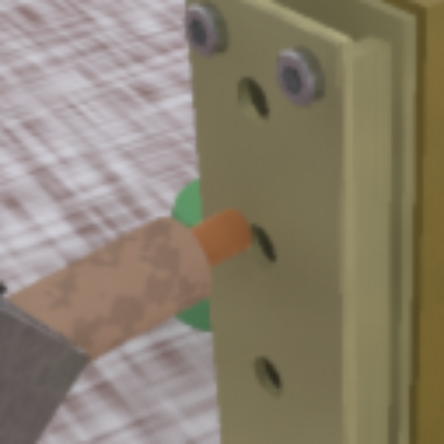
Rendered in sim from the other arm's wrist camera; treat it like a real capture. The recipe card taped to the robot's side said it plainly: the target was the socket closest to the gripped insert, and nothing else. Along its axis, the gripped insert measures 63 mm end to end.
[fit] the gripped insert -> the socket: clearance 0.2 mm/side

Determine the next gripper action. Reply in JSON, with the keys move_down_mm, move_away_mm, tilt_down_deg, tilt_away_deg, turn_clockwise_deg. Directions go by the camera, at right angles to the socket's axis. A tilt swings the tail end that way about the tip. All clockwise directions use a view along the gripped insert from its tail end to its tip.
{"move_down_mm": 3.2, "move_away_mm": -2.4, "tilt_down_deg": -3, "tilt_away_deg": 1, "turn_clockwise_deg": 0}
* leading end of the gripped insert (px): (238, 227)
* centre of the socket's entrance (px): (260, 247)
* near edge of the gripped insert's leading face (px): (248, 223)
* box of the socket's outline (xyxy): [245, 224, 275, 269]
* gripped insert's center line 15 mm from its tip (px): (137, 281)
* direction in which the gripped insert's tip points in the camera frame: [0.74, -0.51, 0.44]

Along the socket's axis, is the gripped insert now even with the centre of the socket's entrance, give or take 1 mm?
yes
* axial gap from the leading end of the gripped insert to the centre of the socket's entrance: 0 mm
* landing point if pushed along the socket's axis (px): (240, 226)
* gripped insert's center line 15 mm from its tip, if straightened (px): (133, 275)
